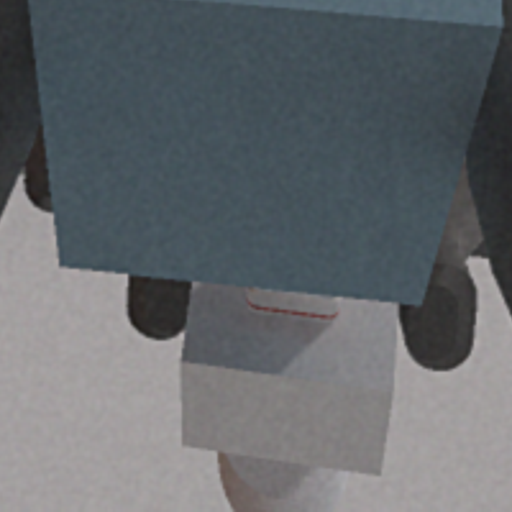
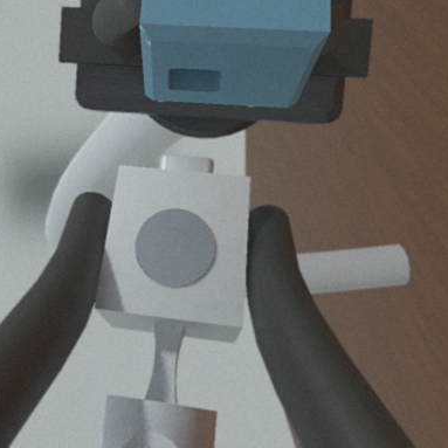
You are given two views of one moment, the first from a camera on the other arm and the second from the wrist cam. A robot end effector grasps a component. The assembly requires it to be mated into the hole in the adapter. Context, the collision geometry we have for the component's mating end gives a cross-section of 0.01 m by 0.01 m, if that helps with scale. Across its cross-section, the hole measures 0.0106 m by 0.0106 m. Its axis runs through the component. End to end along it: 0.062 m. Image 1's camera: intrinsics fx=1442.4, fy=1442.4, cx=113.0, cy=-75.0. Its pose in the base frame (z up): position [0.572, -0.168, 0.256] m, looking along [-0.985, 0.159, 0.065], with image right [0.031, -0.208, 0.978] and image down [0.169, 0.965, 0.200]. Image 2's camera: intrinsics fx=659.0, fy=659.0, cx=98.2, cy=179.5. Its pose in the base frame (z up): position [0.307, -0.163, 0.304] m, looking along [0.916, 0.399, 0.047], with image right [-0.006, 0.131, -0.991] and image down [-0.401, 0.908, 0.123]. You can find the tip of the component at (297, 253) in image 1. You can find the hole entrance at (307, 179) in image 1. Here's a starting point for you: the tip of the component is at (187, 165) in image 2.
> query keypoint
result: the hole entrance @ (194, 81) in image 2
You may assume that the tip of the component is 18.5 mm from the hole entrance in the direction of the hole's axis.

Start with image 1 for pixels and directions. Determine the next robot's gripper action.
Tilt the component's back end 3° toward the viewer, pivoting on its leading end. Roll it 3° clockwise, as seen from its back end. Move the component 1.9 mm toward the viewer. Then guide it straight in.
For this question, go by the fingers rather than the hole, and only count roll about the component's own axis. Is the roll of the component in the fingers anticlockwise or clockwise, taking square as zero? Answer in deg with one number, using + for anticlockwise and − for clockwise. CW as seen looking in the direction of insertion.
+3
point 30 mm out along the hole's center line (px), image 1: (287, 317)
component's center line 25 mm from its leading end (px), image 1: (291, 344)
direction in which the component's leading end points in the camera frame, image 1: [-0.07, -0.62, -0.78]
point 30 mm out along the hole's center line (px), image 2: (184, 225)
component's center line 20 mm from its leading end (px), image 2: (176, 266)
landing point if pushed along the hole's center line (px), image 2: (193, 77)
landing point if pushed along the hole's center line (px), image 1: (310, 162)
